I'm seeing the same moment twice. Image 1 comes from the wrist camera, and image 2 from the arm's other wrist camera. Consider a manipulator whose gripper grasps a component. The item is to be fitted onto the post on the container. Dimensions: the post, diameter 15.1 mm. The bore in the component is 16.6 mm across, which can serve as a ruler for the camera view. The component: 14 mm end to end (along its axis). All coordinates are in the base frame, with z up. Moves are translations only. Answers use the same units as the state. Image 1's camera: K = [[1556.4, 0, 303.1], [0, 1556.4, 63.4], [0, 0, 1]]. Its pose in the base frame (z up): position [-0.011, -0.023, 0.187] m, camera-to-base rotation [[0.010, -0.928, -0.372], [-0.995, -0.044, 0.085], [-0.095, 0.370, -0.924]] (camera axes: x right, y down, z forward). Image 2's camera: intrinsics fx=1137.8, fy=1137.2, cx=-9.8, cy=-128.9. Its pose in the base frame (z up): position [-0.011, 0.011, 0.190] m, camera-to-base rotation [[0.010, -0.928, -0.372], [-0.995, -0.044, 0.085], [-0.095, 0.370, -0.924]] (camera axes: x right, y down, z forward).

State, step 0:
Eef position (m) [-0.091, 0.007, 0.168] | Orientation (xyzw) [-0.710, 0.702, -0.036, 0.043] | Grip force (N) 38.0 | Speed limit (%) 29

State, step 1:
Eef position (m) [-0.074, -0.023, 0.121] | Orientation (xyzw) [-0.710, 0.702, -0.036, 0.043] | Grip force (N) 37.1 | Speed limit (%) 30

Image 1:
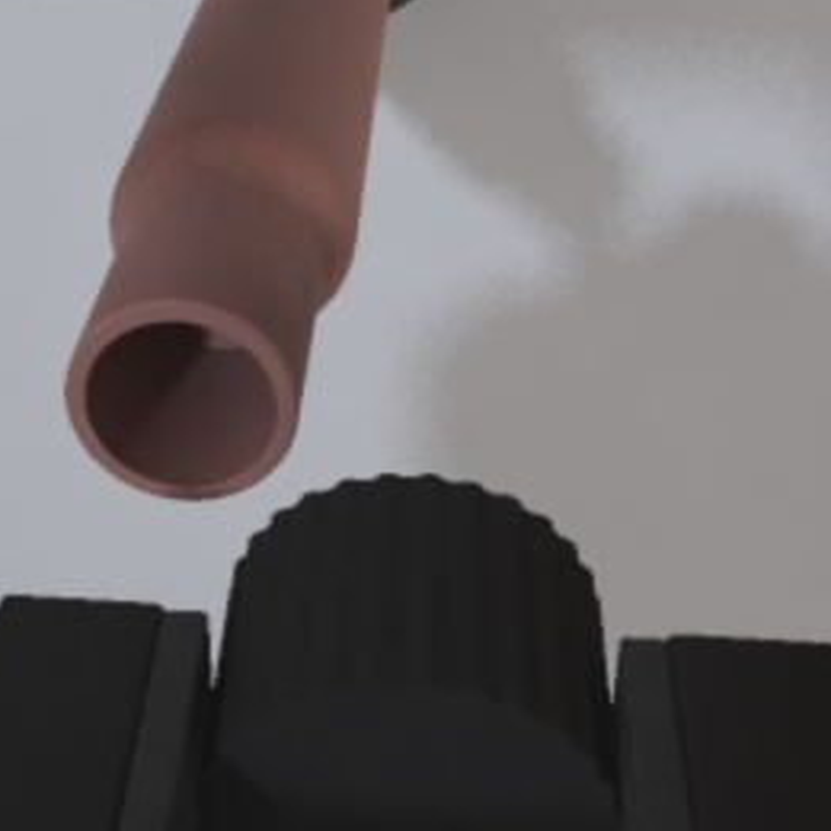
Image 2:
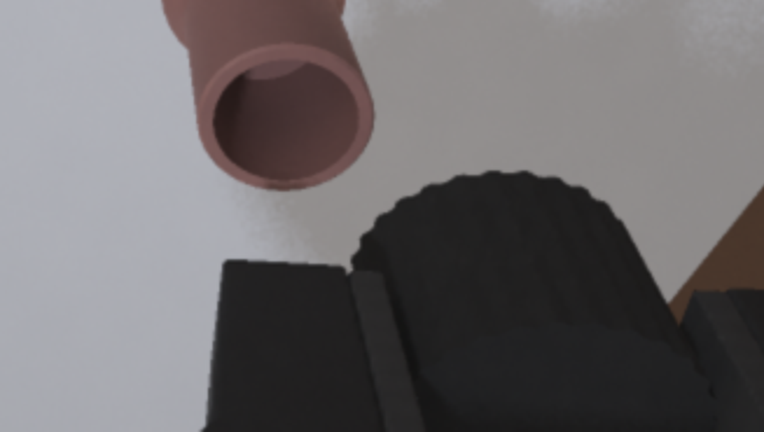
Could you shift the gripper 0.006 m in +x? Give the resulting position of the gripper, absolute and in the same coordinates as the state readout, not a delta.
[-0.068, -0.023, 0.121]
